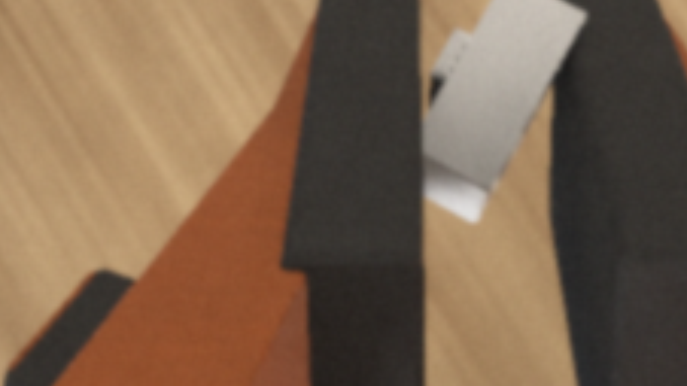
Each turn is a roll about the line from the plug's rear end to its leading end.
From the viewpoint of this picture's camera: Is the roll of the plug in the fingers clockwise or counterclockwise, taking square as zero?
clockwise
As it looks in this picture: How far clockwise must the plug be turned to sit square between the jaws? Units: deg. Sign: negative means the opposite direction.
-29
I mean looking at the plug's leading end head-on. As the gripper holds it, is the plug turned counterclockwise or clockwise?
counterclockwise
